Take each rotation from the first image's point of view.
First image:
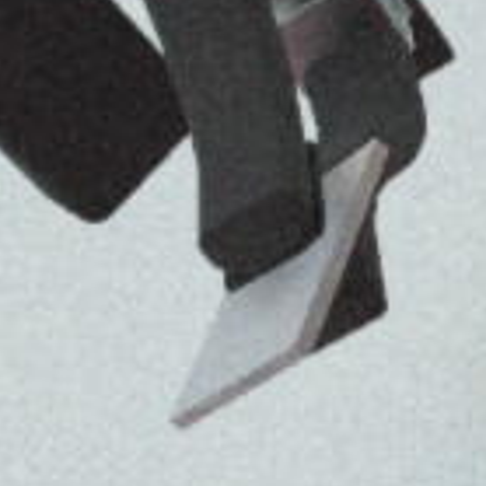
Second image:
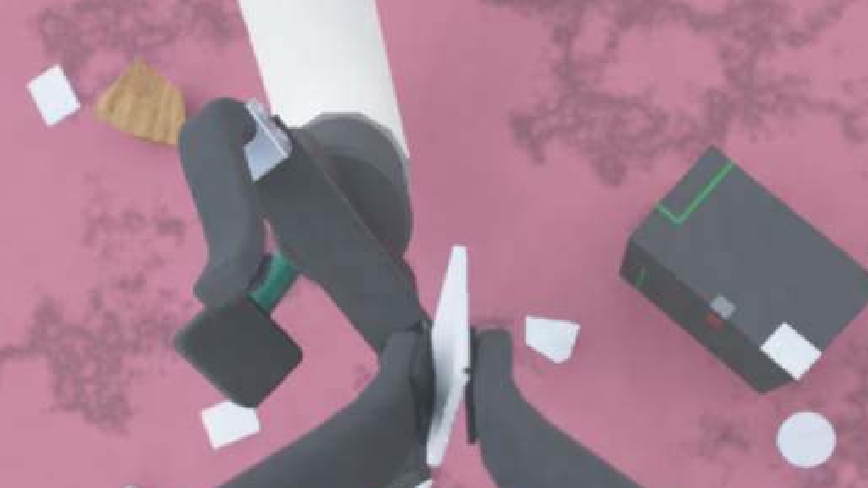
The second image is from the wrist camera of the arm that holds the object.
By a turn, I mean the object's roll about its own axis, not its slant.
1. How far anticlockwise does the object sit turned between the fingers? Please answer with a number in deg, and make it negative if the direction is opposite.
17
